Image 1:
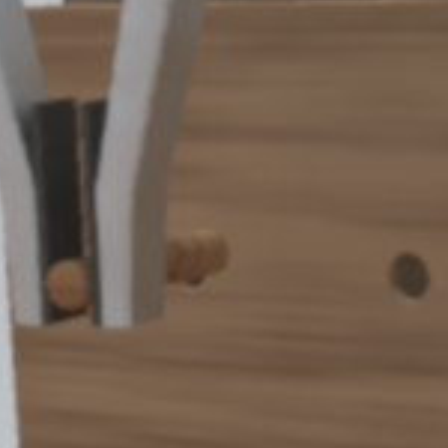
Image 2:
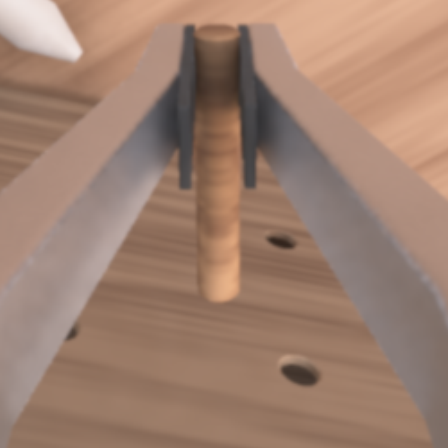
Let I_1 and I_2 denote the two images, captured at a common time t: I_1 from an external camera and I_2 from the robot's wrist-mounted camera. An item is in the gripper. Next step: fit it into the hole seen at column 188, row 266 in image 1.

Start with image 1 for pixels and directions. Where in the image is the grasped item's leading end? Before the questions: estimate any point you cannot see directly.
(210, 251)
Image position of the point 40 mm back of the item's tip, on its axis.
(96, 279)
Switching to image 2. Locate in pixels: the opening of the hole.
(300, 370)
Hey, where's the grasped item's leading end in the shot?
(218, 291)
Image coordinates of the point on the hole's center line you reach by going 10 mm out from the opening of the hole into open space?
(313, 327)
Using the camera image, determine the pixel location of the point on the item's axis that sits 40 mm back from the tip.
(217, 86)
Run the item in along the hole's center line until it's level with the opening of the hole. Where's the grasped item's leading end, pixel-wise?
(197, 371)
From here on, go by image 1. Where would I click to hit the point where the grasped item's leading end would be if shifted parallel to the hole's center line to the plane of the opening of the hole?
(277, 238)
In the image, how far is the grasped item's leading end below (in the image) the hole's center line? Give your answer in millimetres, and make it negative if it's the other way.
-1.9
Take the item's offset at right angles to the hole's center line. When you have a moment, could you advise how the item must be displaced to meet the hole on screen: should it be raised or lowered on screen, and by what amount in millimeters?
Lowered, 1.9 mm
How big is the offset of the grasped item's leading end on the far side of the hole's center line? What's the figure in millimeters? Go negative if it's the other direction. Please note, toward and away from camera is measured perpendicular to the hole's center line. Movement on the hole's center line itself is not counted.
-21.1
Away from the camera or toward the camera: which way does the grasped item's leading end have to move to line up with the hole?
Away
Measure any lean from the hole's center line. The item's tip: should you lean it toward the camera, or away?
toward
